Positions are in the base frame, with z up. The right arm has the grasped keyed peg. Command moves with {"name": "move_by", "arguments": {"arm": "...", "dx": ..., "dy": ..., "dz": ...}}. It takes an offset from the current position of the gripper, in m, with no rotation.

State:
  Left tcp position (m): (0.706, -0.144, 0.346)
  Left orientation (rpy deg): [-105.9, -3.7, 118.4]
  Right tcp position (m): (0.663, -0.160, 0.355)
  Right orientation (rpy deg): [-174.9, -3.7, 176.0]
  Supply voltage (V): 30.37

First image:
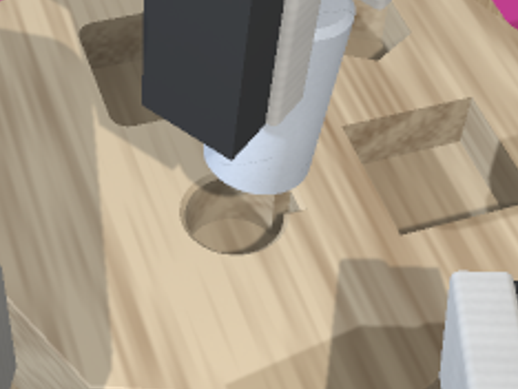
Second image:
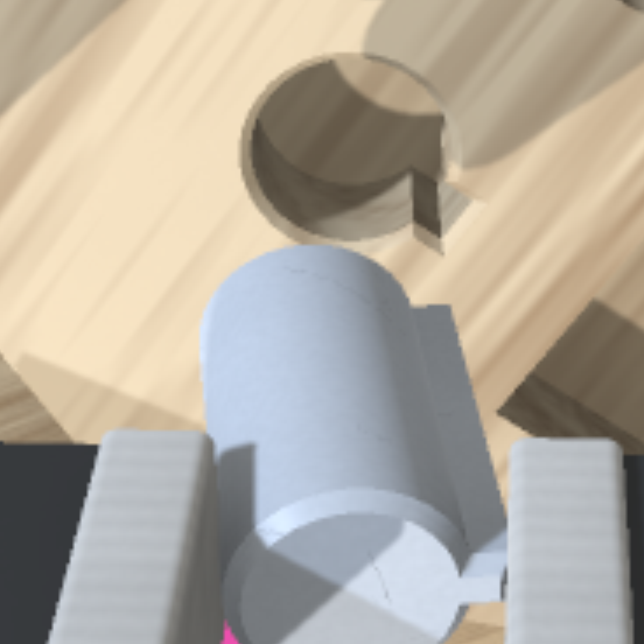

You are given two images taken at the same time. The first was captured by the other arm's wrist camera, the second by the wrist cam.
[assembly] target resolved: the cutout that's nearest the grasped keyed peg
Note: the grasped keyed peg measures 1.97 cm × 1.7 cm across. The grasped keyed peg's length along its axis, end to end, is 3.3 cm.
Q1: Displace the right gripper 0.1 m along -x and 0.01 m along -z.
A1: {"name": "move_by", "arguments": {"arm": "right", "dx": -0.100, "dy": 0.000, "dz": -0.010}}

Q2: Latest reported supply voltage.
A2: 30.37 V
